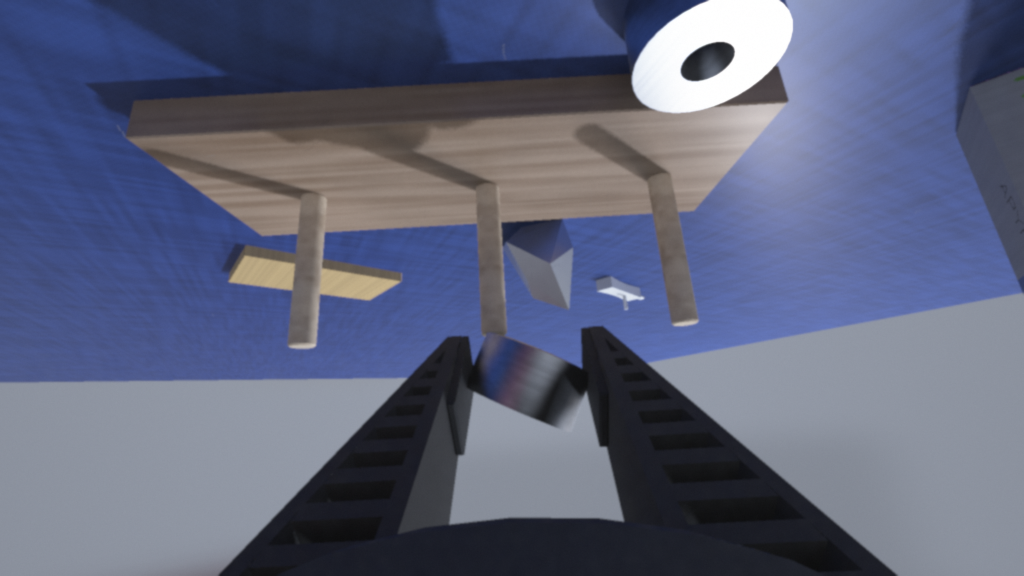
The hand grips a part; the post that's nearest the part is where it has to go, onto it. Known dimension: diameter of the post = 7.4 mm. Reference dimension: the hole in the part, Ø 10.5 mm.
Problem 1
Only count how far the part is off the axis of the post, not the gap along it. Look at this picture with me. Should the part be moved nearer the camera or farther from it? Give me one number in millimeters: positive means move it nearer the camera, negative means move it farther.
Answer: -6.9 mm
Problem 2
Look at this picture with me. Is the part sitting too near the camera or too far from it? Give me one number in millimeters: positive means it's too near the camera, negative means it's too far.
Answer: +6.9 mm
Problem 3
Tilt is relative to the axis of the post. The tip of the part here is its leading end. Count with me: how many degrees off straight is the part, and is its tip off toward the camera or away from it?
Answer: 4 degrees, toward the camera.
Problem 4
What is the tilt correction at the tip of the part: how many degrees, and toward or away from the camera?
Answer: 4° away from the camera
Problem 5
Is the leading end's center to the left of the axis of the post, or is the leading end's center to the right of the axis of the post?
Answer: Right
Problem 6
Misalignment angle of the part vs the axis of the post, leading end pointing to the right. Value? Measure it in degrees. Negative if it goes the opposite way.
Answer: 26
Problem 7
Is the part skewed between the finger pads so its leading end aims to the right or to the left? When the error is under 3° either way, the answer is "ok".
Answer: Right
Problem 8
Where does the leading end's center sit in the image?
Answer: (538, 354)
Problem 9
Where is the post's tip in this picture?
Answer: (494, 335)
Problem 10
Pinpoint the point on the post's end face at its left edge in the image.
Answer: (483, 335)
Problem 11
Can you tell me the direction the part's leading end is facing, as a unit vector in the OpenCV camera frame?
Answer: [0.38, -0.90, 0.20]
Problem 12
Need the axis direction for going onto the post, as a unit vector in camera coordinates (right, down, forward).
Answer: [-0.06, -0.96, 0.29]
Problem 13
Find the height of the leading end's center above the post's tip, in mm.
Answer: 7.1 mm
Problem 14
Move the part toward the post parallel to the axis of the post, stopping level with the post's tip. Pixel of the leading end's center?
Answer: (536, 327)
